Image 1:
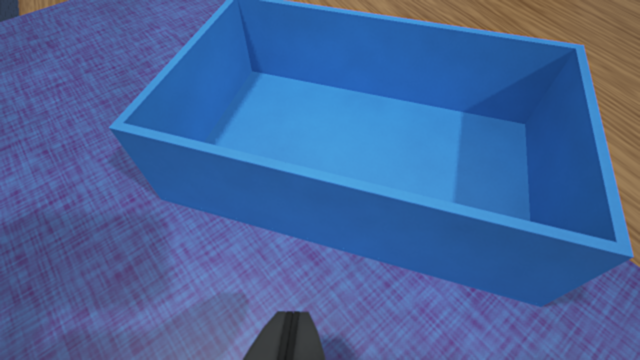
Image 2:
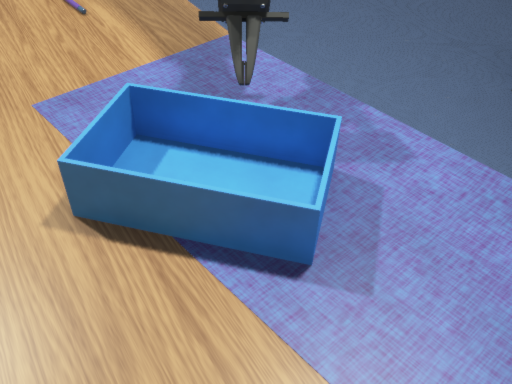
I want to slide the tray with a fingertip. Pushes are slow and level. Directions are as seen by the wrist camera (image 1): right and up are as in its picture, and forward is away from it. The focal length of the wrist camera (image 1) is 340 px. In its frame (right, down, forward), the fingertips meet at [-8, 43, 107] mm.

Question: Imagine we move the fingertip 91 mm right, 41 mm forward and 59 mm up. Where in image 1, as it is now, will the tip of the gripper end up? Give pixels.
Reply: [510, 143]

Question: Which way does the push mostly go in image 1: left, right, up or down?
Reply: right

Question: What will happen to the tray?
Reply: It slides, and turns counterclockwise by about 25° (seen from above).
